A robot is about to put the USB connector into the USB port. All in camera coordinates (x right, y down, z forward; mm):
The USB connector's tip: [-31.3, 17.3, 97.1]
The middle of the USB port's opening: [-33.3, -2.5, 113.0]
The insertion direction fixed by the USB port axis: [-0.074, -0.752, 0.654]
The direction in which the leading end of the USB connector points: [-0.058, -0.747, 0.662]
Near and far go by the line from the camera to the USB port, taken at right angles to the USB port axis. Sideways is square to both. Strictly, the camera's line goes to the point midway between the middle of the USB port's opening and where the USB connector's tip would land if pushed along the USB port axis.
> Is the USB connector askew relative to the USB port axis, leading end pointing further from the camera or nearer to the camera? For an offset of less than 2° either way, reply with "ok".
ok

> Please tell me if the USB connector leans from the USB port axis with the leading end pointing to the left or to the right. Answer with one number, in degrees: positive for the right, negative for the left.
+1

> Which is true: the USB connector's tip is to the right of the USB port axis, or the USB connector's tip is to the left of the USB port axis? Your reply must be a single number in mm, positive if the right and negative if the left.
+0.3

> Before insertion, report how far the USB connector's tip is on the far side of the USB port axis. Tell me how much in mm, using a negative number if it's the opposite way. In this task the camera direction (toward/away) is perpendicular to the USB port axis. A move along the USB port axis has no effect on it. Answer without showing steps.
+0.9
